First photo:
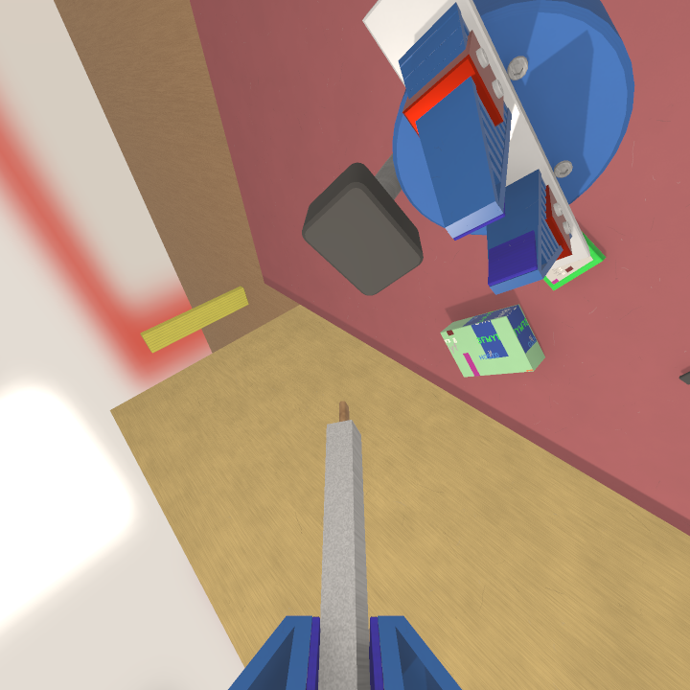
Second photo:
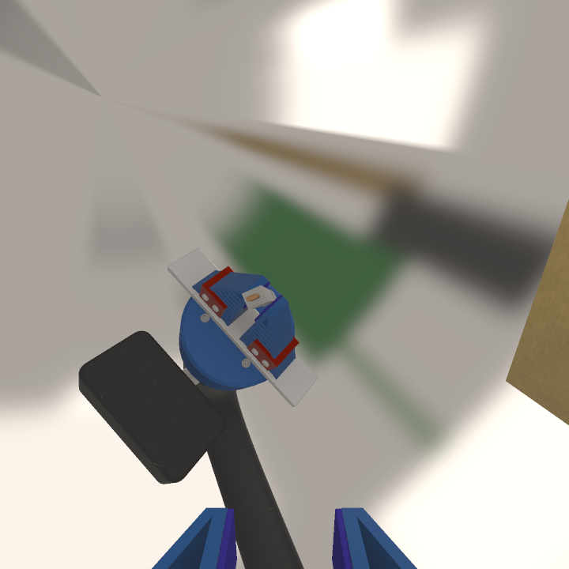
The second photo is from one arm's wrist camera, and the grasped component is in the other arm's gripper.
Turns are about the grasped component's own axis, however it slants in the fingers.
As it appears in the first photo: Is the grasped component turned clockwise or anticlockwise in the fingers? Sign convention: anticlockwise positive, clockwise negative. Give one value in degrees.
19

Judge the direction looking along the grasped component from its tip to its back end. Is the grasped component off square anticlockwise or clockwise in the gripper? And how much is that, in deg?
Clockwise, 19°

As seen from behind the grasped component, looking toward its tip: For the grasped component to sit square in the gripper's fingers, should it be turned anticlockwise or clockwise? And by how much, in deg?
Clockwise, 19°

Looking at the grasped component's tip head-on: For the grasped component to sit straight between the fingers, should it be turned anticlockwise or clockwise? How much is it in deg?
Anticlockwise, 19°
